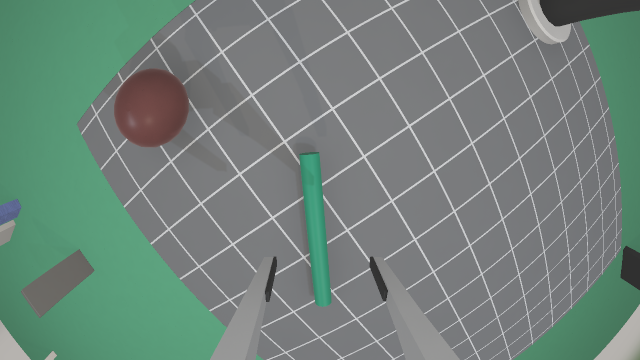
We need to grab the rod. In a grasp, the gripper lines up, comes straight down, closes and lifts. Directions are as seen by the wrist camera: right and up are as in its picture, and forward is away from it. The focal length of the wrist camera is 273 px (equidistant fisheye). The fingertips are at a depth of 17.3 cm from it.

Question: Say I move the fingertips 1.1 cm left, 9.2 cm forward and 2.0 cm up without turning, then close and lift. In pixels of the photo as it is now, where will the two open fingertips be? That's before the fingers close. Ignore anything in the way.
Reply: [280, 214] and [342, 214]

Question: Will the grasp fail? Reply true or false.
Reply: false

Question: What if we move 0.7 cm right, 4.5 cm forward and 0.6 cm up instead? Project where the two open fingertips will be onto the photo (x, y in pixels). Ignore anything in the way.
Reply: [293, 238] and [368, 238]

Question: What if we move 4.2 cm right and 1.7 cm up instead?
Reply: [341, 236] and [429, 234]
